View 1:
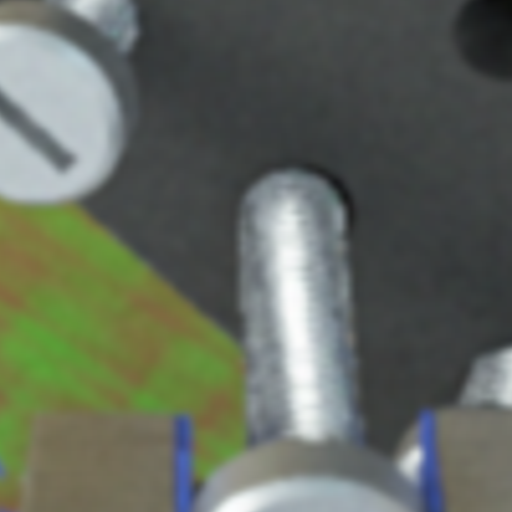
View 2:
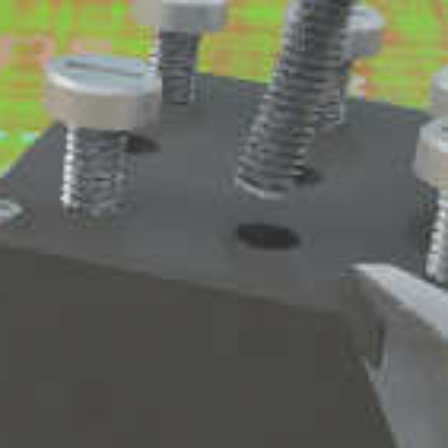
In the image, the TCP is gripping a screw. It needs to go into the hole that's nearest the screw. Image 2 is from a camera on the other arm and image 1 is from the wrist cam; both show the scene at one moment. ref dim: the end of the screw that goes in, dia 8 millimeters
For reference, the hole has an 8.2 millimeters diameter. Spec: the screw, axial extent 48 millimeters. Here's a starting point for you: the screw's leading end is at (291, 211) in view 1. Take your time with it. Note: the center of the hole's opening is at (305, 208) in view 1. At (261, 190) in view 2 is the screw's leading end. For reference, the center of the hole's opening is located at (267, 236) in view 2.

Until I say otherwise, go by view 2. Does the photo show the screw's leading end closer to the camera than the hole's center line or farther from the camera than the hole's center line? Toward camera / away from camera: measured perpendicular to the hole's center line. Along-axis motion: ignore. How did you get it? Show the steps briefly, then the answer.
View 2: leading end at (261, 190), hole at (267, 236)
View 1: leading end at (291, 211), hole at (305, 208)
Let g be the gap along the axis, d the offset away from view 2's camera, and s the offset to the right in view 2
s ≈ -1.6 mm
In view 2 it looks 5.6 mm out along the axis: 0.92 g + 0.39 d = 5.6
In view 1 it looks 0.6 mm out along the axis: 0.54 g - 0.81 d + 0.23 s = 0.6
Solving: g = 5.1 mm, d = 2.2 mm
So: Farther
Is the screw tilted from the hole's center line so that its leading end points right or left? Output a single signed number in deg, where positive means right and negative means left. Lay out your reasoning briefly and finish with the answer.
Leading end at (261, 190)
20 mm back along its center line: (313, 42)
If it were straight, that would be at (284, 41)
The difference has a component of 29.2 px right
At about 8.21 px/mm, that's 29.2 / 8.21 = 3.6 mm
Its rear end leans asin(3.6 / 20) = 10° that way, so its leading end points left
So: -10
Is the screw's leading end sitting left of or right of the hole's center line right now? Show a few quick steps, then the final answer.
Leading end at (261, 190), hole at (267, 236)
Gap along the axis ≈ 5.2 mm
Pushed straight in, it lands at (256, 227)
Its miss has a component of 12.9 px left
Scale that way ≈ 7.89 px/mm
Offset = 12.9 / 7.89 = 1.6 mm
So: Left
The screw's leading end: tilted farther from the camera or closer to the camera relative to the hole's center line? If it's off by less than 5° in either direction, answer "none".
Closer
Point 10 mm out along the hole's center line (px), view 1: (278, 272)
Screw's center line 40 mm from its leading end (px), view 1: (307, 506)
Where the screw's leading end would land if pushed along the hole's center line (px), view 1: (305, 179)
